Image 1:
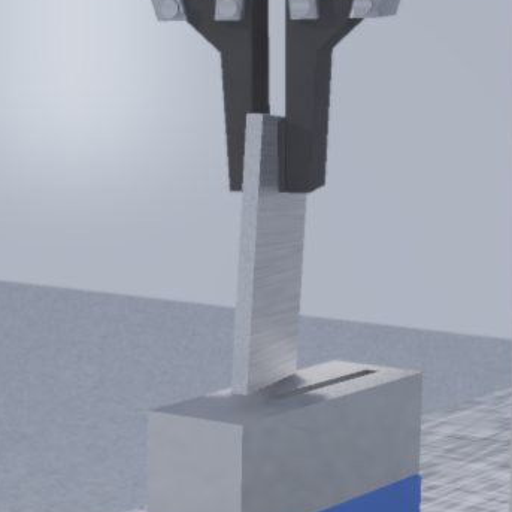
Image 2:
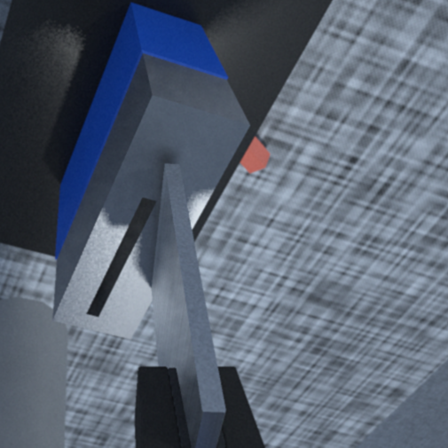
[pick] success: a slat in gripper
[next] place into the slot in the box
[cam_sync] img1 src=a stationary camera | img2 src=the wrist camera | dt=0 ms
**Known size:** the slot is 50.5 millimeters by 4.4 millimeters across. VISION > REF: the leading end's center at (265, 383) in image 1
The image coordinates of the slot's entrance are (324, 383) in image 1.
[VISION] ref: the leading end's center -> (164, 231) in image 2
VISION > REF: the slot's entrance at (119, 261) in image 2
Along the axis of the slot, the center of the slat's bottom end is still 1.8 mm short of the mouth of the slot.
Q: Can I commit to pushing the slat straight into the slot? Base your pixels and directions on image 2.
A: No. Tilt the slat's rear end 3° toward the camera, pivoting on its leading end. Roll it 18° clockwise, as seen from its rear end. Move the slat 14.5 mm left and 11.5 mm away from the camera. Then push it straight in.
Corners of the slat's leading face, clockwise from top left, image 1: (231, 394), (281, 372), (295, 373), (246, 395)
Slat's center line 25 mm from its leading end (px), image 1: (270, 286)
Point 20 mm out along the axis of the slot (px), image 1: (326, 308)
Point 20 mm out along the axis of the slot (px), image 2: (122, 312)
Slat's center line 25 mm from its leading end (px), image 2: (173, 300)
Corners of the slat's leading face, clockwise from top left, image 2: (164, 163), (179, 163), (163, 289), (151, 288)
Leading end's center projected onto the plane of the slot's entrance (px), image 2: (163, 227)
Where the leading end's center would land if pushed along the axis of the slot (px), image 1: (265, 389)
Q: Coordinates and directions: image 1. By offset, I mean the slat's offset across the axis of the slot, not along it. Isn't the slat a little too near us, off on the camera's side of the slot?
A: Yes
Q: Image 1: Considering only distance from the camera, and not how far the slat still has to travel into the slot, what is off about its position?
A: It is too close to the camera
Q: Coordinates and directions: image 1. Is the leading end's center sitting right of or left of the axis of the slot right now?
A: Left
